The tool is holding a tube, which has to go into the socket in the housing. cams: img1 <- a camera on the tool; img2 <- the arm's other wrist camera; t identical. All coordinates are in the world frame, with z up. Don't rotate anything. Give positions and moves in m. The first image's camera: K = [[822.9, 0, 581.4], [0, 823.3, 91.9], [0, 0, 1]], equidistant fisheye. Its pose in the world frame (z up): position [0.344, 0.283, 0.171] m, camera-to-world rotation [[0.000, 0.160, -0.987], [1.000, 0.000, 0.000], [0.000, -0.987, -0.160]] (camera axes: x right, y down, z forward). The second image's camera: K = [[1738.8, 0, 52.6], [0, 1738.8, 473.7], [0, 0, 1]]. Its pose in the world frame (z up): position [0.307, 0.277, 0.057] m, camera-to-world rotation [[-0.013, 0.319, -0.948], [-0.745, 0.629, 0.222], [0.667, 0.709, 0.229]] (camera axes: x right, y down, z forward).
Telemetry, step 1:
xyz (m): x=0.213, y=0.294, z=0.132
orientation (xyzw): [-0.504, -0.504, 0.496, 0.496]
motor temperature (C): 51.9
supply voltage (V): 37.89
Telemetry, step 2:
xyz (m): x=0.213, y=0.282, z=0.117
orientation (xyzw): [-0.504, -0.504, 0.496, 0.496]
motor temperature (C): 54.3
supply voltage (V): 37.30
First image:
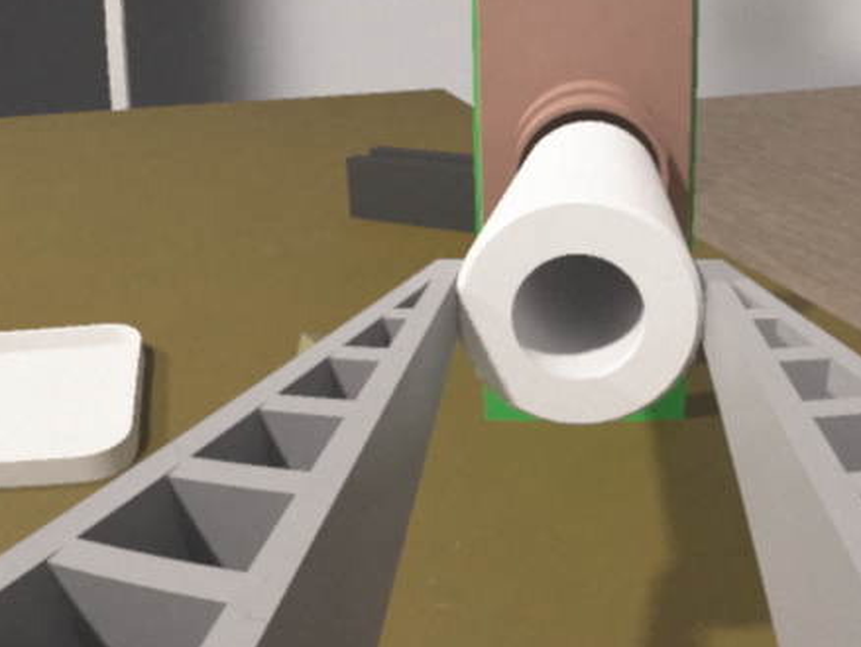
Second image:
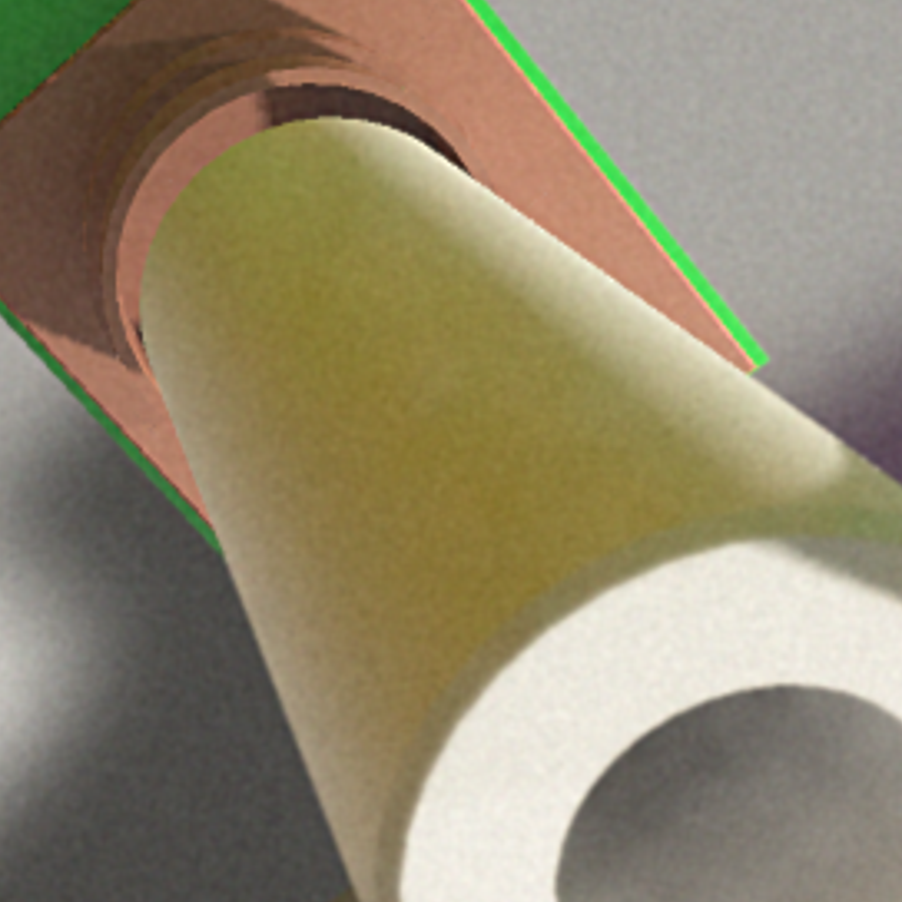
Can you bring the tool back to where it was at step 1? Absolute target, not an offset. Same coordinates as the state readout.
x=0.213, y=0.294, z=0.132

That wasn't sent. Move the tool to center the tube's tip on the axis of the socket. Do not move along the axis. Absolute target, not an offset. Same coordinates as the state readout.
x=0.213, y=0.282, z=0.117
